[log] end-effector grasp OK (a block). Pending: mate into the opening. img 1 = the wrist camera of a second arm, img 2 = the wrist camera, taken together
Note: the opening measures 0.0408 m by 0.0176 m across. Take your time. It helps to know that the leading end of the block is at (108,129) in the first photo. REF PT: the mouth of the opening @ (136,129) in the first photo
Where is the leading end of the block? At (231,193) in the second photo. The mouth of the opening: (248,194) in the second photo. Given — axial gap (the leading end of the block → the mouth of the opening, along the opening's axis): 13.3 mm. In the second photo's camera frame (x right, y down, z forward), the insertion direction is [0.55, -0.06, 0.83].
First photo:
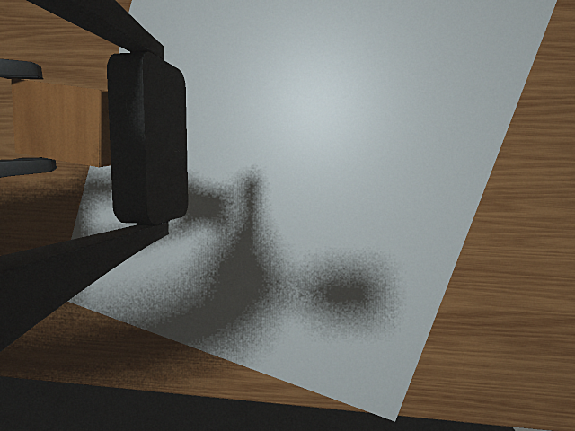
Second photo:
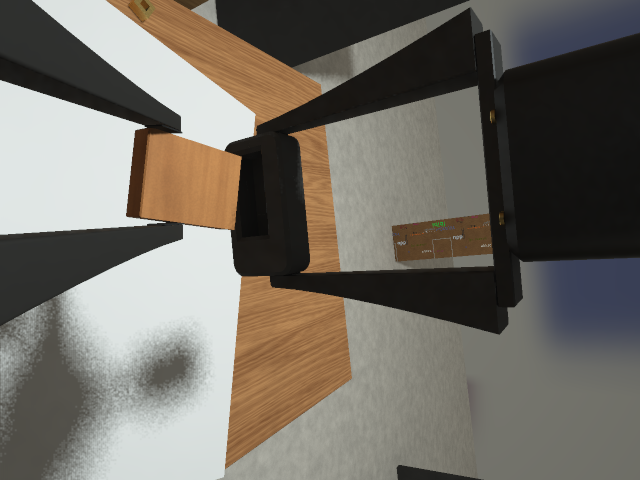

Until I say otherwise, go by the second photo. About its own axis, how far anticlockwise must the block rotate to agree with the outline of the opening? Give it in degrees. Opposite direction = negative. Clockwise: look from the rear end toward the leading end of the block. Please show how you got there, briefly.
Across its leading end, its midline runs from (227,228) to (234,158)
Matched to the opening, that would run from (230,228) to (231,159)
So it's rolled about 7° clockwise
Final answer: 7
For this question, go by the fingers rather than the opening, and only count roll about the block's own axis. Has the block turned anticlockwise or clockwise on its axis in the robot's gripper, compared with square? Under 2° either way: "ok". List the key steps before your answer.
Across its leading end, its midline runs from (227,228) to (234,158)
Square in the fingers, that would run from (227,228) to (234,158)
So it's rolled about 0°
Final answer: ok
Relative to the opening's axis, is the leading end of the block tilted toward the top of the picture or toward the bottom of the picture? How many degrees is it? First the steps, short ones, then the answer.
Leading end at (231,193)
30 mm back along its center line: (174,180)
If it were straight, that would be at (176,191)
The difference has a component of 10.3 px toward the top of the picture
At about 2.5 px/mm, that's 10.3 / 2.5 = 4.1 mm
Its rear end leans asin(4.1 / 30) = 8° that way, so its leading end points toward the bottom of the picture
Final answer: 8° down
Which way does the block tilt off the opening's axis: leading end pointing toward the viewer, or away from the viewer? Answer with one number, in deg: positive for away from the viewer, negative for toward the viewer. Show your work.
Leading end at (231,193)
30 mm back along its center line: (174,180)
If it were straight, that would be at (176,191)
The difference has a component of 2.9 px away from the viewer
At about 1.6 px/mm, that's 2.9 / 1.6 = 1.8 mm
Its rear end leans asin(1.8 / 30) = 3° that way, so its leading end points toward the viewer
Final answer: -3
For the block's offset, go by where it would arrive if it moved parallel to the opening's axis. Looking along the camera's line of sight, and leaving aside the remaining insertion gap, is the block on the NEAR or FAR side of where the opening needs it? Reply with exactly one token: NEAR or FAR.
NEAR
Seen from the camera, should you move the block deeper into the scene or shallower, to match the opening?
Deeper
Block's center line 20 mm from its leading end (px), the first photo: (69,123)
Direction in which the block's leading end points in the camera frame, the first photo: [0.97, 0.18, -0.18]
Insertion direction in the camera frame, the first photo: [0.99, 0.03, -0.16]
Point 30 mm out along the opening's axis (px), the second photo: (200,192)
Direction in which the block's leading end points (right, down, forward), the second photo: [0.59, 0.08, 0.80]
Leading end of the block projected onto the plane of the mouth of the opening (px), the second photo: (250,194)
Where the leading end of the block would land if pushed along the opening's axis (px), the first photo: (135,129)
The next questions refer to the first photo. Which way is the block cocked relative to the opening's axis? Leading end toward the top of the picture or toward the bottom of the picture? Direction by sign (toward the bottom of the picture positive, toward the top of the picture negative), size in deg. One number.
8
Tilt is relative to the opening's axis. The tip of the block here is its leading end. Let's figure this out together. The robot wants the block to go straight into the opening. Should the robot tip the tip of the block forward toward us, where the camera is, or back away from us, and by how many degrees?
Back away from us, 3 degrees.
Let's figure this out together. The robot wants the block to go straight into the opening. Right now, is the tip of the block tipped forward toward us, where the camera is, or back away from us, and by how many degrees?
Forward toward us, 3 degrees.
